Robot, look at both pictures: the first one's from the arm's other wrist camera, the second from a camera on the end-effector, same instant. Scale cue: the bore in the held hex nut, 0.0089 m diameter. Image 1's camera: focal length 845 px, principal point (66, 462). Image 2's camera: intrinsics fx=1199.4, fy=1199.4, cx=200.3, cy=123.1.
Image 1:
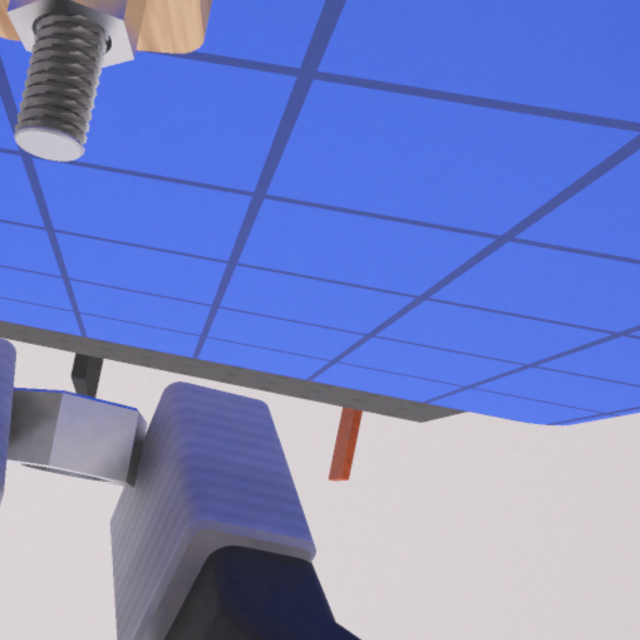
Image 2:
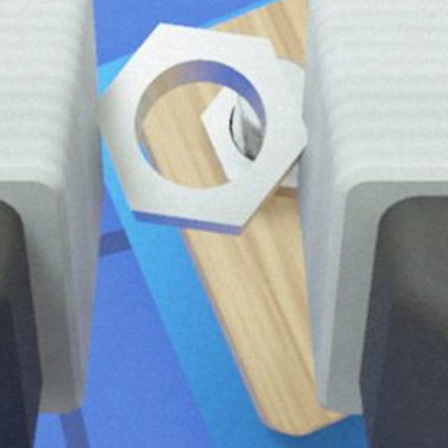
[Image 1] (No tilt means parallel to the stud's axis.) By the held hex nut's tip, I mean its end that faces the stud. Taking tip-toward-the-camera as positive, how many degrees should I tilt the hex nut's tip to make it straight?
2 degrees

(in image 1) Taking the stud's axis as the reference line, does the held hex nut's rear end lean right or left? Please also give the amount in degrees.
right, 1°

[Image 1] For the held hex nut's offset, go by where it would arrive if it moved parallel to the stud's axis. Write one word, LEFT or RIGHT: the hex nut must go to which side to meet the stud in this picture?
LEFT

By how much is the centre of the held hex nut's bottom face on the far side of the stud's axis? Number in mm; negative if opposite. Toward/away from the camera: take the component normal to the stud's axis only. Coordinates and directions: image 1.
-10.0

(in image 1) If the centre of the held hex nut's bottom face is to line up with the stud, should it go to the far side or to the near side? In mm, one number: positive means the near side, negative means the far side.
-10.0
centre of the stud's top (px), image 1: (48, 146)
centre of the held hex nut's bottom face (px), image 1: (78, 403)
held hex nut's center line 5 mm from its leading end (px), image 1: (68, 454)
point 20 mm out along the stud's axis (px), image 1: (9, 326)
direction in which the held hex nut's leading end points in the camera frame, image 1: [0.19, -0.98, 0.06]
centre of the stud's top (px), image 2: (277, 94)
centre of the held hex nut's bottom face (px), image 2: (201, 142)
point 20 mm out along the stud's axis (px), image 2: (292, 31)
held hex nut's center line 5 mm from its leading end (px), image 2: (200, 128)
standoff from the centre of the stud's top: 27.6 mm
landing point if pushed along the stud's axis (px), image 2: (201, 206)
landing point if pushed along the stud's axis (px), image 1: (137, 126)

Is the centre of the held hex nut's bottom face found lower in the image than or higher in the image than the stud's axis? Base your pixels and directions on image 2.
lower

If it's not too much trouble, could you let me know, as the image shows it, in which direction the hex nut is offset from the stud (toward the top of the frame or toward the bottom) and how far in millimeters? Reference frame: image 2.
Toward the bottom of the frame, 10.9 mm
